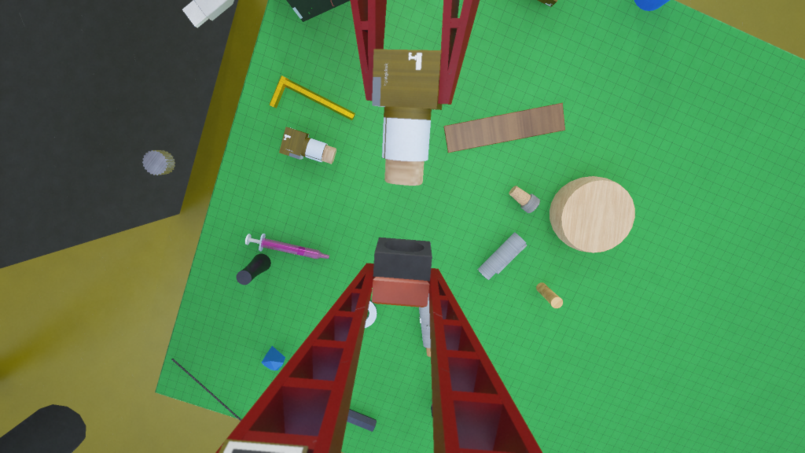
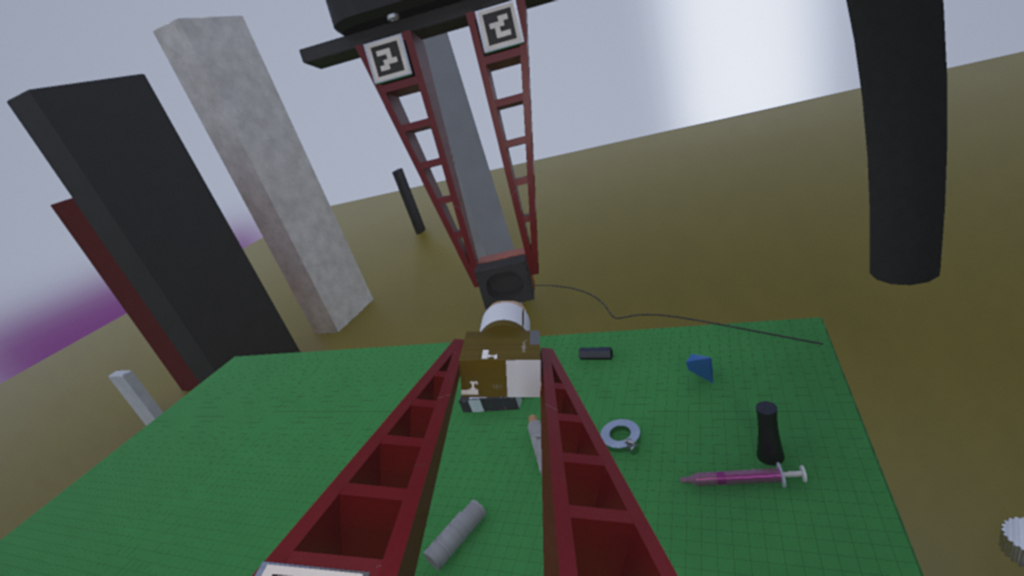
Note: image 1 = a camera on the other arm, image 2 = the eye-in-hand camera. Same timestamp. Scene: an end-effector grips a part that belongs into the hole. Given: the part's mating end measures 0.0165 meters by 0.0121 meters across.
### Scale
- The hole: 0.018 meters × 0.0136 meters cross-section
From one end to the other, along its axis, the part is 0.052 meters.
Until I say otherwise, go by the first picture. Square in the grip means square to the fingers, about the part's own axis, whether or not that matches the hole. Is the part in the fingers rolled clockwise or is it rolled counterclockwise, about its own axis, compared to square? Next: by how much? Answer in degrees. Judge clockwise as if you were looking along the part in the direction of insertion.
7° counterclockwise
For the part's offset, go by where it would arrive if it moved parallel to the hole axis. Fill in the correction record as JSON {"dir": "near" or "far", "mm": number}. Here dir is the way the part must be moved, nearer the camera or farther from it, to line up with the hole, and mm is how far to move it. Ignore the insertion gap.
{"dir": "near", "mm": 2.5}
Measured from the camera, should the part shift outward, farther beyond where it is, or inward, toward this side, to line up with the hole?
Inward
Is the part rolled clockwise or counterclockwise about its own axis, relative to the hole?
clockwise
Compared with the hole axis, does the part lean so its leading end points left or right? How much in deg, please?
1° right
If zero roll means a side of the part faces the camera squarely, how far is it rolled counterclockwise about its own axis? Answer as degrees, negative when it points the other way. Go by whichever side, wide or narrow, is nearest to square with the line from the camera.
-13
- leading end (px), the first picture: [403, 182]
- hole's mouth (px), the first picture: [404, 246]
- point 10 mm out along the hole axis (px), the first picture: [405, 224]
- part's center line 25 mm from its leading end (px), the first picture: [406, 122]
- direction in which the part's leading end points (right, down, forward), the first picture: [-0.05, 0.96, 0.28]
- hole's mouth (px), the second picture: [504, 285]
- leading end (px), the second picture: [507, 313]
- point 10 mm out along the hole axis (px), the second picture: [503, 293]
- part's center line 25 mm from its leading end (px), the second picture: [504, 340]
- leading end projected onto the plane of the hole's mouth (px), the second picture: [510, 289]
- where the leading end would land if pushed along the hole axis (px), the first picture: [399, 243]
